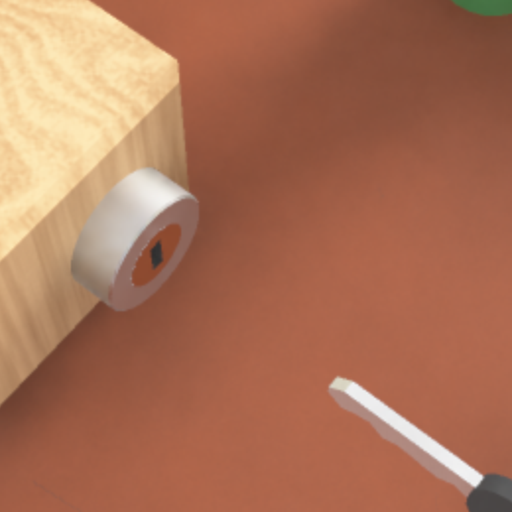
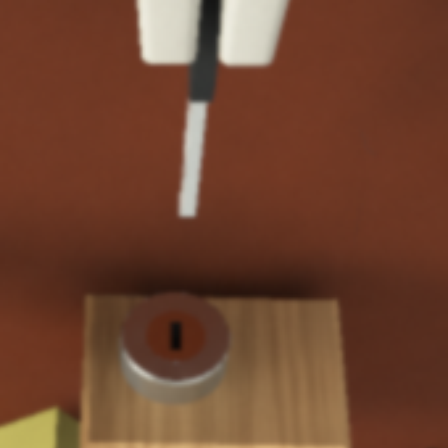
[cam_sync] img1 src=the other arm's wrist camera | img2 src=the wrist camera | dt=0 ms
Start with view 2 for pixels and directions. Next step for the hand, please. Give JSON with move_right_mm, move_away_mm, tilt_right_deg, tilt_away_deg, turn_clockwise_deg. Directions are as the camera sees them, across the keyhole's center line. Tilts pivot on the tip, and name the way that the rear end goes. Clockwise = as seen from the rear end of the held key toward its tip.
{"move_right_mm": 0.0, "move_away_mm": -0.2, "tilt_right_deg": 0, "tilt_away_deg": 0, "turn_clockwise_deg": 0}
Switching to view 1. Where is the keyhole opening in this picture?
[156, 255]
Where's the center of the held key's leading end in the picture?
[332, 384]
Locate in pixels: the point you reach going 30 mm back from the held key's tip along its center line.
[480, 492]
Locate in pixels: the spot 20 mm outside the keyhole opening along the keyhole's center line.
[246, 320]
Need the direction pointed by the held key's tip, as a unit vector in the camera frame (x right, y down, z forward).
[-0.78, -0.59, 0.22]
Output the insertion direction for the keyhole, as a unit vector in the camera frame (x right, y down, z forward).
[-0.78, -0.59, 0.22]
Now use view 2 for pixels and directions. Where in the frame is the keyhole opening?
[175, 336]
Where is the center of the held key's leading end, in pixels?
[186, 211]
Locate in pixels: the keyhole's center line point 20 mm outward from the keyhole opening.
[181, 277]
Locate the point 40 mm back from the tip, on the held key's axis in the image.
[205, 13]
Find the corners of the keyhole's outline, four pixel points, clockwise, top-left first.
[169, 321], [181, 321], [182, 350], [169, 350]
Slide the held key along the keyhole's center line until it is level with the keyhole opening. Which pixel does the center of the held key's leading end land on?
[175, 335]
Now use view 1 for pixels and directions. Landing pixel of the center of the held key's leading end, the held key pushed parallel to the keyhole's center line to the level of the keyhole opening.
[156, 255]
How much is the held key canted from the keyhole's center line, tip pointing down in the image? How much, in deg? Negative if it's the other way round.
0
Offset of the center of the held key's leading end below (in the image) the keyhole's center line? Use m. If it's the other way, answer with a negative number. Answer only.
0.000
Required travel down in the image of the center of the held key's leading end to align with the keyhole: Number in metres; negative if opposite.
0.000
